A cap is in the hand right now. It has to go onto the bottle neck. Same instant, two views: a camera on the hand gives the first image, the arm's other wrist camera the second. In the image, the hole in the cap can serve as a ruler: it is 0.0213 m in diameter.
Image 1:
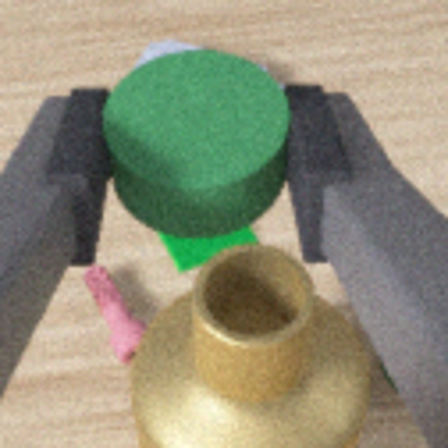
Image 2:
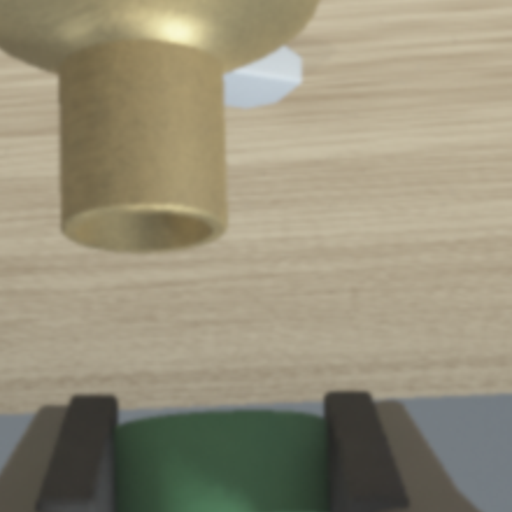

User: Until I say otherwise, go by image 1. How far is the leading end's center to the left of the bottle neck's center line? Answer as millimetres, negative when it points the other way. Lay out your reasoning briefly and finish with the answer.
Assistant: Leading end at [199, 168], bottle neck at [253, 292]
Gap along the axis ≈ 21.7 mm
Pushed straight on, it lands at [201, 253]
Its miss has a component of 52.0 px to the left
Scale that way ≈ 6.31 px/mm
Offset = 52.0 / 6.31 = 8.2 mm
Answer: 8.2
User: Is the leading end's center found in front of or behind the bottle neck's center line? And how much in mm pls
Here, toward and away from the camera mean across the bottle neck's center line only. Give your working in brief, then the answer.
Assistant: Image 1: leading end at [199, 168], bottle neck at [253, 292]
Image 2: leading end at [219, 424], bottle neck at [144, 232]
Let g be the gap along the axis, d the offset away from image 1's camera, and s the offset to the right in image 1
s ≈ -8.3 mm
In image 1 it looks 17.6 mm out along the axis: 0.54 g + 0.84 d + 0.04 s = 17.6
In image 2 it looks 22.8 mm out along the axis: 0.96 g + 0.27 d + 0.01 s = 22.8
Solving: g = 21.8 mm, d = 7.4 mm
Answer: behind, 7.4 mm
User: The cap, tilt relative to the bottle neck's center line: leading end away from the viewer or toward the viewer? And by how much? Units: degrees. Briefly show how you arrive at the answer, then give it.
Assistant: If it were straight, the cap would be seen about 39° from end-on
It's seen about 39° from end-on
Its rear end leans 39 - 39 = 0°
Answer: 0°
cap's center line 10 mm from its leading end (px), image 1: [196, 122]
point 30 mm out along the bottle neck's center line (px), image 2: [149, 491]
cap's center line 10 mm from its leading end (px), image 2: [223, 508]
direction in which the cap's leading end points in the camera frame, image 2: [-0.04, -0.99, 0.11]
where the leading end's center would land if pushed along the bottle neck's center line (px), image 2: [214, 248]
